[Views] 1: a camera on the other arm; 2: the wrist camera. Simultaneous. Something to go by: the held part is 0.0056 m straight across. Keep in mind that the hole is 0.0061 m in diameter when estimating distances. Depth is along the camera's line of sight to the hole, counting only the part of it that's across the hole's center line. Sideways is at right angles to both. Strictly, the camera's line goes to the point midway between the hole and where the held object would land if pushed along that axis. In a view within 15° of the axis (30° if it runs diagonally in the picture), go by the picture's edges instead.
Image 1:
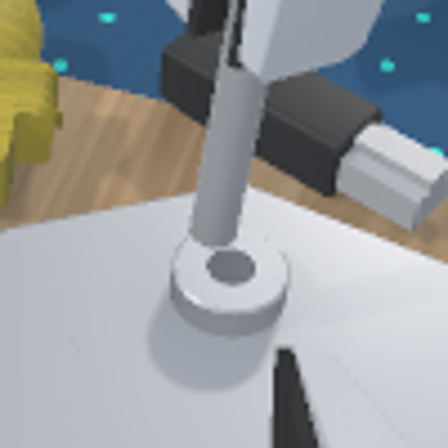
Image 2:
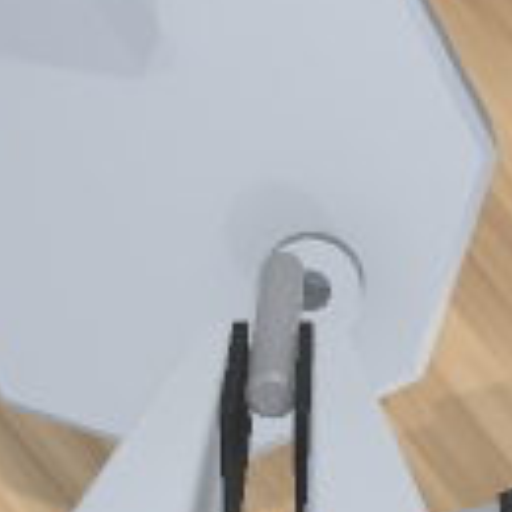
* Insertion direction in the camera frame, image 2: [0.09, -0.21, 0.97]
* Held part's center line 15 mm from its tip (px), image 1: (232, 131)
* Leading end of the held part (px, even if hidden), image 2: (282, 268)
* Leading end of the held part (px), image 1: (211, 237)
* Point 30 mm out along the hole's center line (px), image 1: (257, 86)
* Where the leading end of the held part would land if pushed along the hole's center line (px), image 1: (203, 297)
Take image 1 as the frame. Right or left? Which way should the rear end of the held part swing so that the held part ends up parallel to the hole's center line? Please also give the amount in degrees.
3° left
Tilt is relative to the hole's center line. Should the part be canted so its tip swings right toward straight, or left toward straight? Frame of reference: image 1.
Right
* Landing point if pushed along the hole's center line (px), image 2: (292, 249)
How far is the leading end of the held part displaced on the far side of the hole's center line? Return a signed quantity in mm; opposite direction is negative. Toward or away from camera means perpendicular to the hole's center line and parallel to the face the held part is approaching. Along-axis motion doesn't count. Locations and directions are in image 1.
-5.6
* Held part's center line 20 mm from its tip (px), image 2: (276, 337)
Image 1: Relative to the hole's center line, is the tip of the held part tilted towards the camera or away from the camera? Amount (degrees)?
10° towards
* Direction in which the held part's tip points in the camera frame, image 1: [-0.11, 0.79, 0.61]
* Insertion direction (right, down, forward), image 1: [-0.03, 0.68, 0.73]
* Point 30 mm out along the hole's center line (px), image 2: (280, 358)
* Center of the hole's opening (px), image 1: (231, 267)
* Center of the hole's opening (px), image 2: (309, 290)
